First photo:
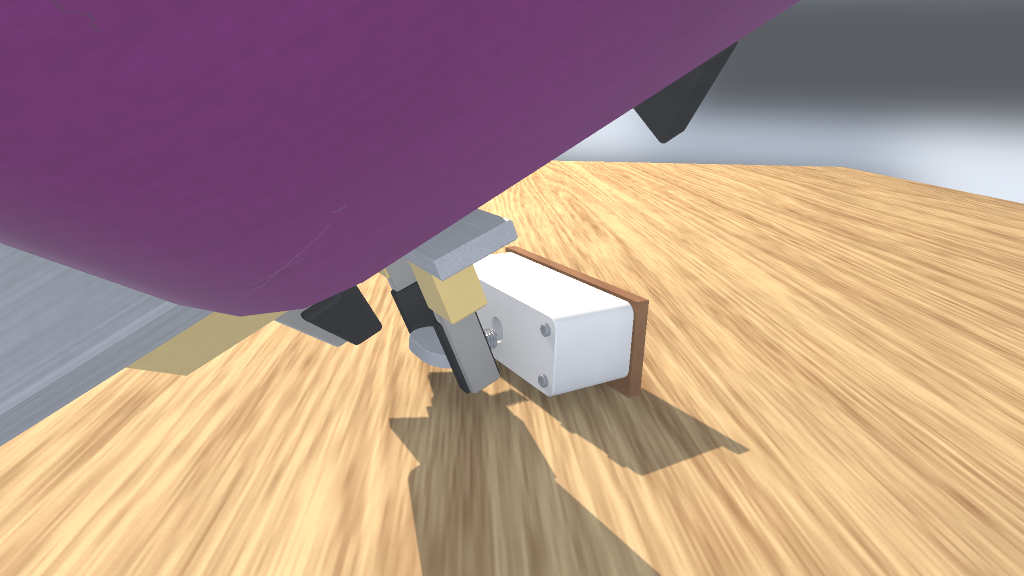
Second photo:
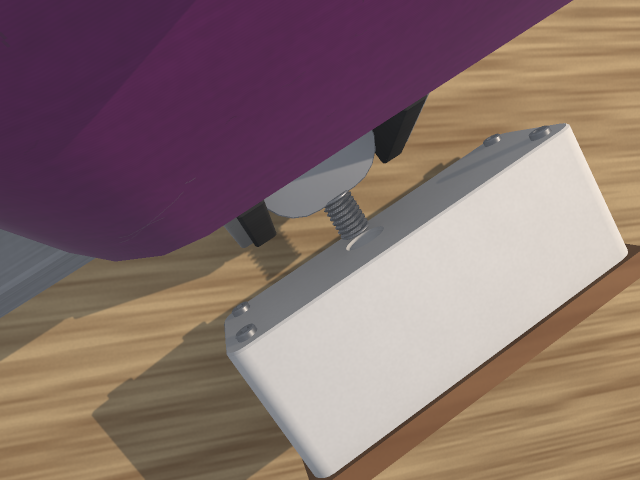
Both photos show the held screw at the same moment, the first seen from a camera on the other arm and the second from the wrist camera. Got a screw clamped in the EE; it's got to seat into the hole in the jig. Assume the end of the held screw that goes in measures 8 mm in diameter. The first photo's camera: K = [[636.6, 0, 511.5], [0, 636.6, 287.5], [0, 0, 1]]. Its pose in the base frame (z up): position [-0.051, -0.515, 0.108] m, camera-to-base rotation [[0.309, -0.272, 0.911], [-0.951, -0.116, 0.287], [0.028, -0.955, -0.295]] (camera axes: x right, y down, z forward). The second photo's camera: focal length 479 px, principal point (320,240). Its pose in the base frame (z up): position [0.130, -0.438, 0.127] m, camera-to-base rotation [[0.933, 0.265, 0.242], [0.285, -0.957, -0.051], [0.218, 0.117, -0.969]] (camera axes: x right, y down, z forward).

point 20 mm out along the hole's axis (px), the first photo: (449,338)
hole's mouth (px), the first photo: (496,329)
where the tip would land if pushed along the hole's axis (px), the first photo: (496,337)
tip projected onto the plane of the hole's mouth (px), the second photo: (359,237)
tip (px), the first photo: (492,338)
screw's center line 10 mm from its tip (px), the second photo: (334,197)
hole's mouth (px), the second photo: (364,238)
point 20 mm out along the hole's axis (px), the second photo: (320,165)
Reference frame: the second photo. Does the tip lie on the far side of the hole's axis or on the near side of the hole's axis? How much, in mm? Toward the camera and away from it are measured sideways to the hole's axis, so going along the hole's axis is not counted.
3 mm to the far side
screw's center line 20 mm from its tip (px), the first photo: (446,345)
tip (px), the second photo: (355,231)
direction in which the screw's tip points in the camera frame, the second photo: [0.52, 0.81, 0.26]
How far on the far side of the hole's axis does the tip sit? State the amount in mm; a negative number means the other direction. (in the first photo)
1
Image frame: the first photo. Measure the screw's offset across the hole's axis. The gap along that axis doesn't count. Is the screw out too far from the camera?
Yes
